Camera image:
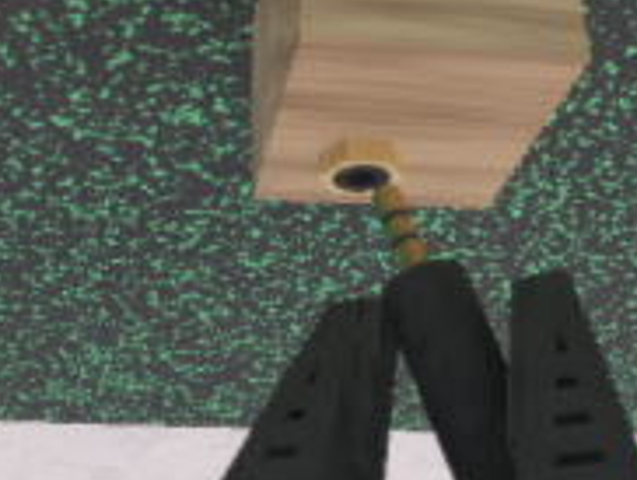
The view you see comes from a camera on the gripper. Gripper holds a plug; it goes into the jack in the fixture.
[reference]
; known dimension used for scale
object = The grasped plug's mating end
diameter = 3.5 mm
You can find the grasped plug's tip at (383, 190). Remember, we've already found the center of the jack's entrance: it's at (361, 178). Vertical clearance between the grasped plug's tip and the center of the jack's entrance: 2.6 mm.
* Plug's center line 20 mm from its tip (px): (441, 329)
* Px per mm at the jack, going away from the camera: 3.8
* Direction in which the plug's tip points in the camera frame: [-0.38, -0.81, 0.44]
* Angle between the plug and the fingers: 26°
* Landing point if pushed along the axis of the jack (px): (382, 171)
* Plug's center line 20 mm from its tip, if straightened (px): (394, 351)

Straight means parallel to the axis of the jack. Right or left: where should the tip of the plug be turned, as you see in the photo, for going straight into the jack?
right

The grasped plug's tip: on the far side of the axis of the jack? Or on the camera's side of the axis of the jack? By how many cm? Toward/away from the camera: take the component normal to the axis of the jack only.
0.16 cm to the camera's side

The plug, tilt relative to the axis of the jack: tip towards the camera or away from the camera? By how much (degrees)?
10° away

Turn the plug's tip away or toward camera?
toward

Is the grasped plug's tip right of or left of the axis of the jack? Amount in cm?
0.26 cm right

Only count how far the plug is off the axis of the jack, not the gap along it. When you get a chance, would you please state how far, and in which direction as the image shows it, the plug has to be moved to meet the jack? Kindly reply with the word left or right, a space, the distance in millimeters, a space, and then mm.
left 2.6 mm
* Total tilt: 18°
